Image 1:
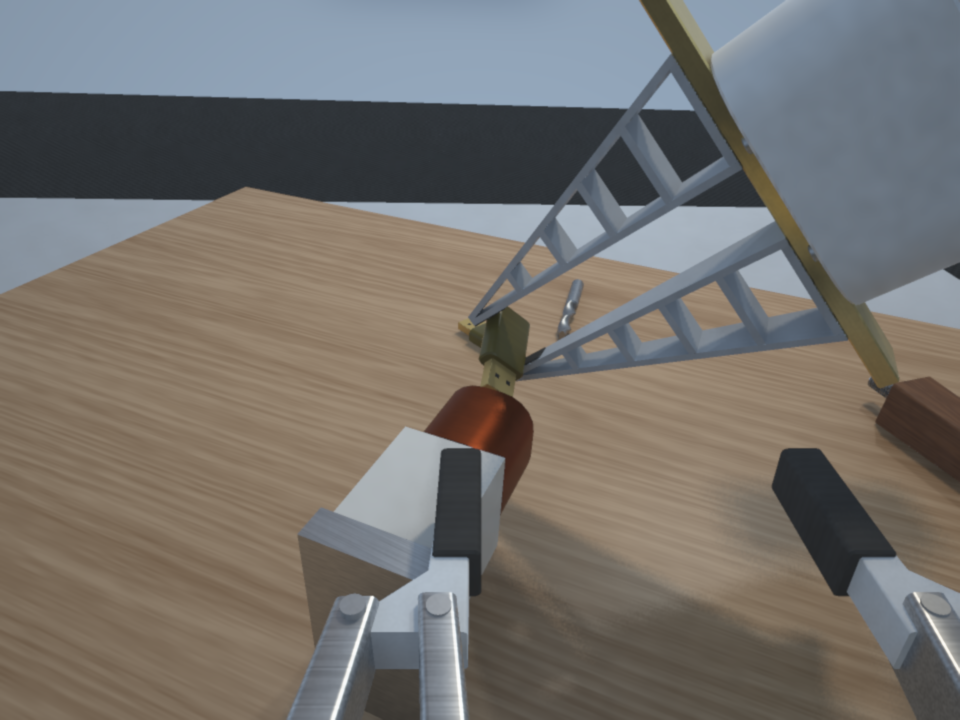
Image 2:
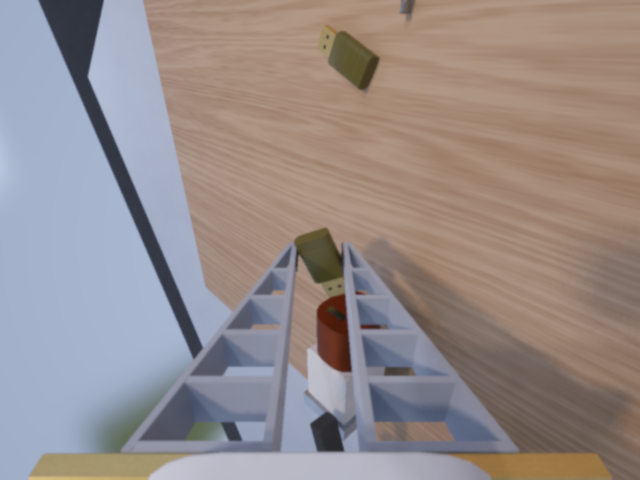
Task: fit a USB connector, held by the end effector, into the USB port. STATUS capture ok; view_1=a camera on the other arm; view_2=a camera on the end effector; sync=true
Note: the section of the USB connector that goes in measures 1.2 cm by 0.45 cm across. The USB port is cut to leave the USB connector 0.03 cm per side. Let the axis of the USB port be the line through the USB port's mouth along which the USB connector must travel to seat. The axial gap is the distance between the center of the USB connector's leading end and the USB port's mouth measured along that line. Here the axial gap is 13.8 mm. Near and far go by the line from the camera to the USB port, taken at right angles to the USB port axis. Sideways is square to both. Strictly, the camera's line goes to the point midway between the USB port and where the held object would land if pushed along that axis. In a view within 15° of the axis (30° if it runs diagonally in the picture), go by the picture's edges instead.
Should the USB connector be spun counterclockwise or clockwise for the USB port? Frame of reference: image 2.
Clockwise
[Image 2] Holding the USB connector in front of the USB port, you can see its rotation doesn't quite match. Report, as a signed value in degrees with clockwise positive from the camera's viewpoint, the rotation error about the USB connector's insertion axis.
-43 degrees
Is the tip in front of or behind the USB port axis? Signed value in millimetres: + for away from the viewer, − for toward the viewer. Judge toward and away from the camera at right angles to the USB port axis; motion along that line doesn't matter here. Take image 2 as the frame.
1
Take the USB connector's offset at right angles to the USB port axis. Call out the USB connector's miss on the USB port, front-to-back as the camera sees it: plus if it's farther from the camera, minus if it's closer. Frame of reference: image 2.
+1 mm
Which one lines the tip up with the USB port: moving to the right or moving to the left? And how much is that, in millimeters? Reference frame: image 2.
left, 1 mm
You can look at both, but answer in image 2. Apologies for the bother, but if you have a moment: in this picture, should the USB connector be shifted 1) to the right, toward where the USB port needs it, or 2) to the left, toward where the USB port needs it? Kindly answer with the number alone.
2
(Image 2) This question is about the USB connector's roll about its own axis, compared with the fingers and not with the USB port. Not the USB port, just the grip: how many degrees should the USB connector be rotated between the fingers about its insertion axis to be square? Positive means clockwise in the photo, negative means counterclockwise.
-3°
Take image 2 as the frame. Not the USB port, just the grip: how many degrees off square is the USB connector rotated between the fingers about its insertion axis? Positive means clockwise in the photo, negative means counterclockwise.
3°
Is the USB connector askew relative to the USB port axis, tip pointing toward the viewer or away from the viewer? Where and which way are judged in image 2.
away
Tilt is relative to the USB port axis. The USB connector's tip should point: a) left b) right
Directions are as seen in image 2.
a
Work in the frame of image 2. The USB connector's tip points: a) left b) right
b
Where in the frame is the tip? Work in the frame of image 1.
[496, 394]
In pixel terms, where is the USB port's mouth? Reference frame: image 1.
[481, 412]
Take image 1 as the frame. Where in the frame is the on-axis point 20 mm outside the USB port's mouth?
[502, 381]
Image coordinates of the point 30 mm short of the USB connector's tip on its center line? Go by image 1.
[507, 332]
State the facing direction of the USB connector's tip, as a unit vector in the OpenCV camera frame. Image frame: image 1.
[-0.15, 0.75, -0.64]
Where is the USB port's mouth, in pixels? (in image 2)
[336, 313]
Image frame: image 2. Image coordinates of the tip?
[338, 292]
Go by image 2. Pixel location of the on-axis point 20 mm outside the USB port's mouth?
[337, 284]
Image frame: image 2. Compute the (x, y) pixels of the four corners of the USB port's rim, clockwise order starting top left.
[325, 309], [331, 305], [347, 317], [341, 321]
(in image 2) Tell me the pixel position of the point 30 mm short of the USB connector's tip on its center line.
[317, 248]
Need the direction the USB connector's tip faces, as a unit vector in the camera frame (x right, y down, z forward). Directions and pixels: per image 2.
[0.38, 0.78, 0.49]
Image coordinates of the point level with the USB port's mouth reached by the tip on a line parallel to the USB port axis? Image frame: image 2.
[338, 312]
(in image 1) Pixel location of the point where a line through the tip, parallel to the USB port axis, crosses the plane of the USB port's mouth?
[481, 416]
